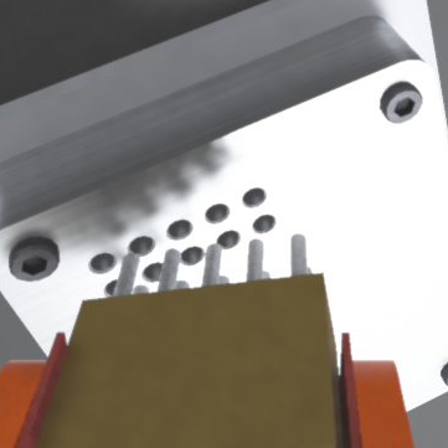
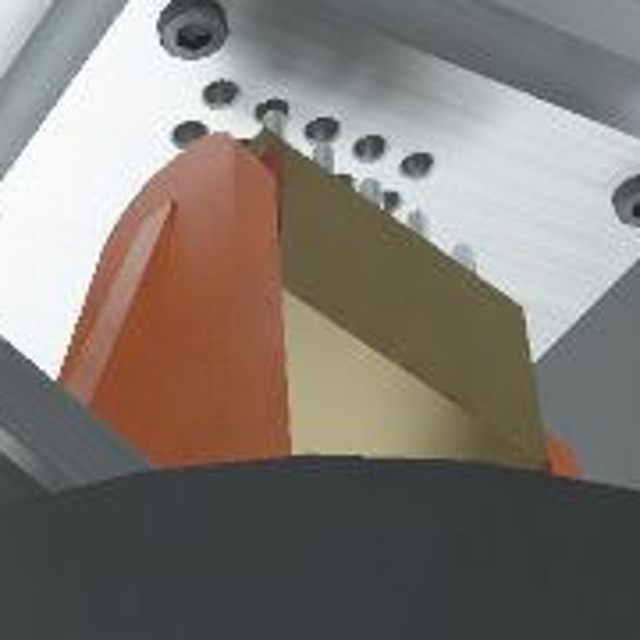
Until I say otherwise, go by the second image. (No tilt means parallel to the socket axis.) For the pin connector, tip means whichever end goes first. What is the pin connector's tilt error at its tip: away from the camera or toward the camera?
The tip is off by 17° away from the camera.
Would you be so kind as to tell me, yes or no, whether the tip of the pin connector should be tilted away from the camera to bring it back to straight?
No
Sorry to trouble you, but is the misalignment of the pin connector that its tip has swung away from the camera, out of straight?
Yes
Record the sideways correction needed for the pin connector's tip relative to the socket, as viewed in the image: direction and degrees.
Left, 7°
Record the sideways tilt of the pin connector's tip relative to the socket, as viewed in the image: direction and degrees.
Right, 7°
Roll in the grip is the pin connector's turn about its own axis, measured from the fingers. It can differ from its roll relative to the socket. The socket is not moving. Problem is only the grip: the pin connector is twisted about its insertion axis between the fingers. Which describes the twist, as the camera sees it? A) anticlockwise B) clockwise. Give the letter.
A
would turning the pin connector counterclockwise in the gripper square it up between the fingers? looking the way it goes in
no
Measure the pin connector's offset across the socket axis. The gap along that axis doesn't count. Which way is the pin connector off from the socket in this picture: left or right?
right
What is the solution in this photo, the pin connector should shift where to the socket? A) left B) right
A
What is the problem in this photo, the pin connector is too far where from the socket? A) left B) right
B
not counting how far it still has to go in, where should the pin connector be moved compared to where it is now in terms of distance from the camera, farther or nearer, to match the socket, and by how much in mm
nearer, 1.8 mm
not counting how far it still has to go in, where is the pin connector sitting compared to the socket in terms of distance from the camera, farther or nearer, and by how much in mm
farther, 1.8 mm
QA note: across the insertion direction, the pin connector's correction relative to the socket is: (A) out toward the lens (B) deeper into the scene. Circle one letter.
A
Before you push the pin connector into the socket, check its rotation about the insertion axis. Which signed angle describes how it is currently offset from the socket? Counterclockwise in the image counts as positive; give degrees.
-6°
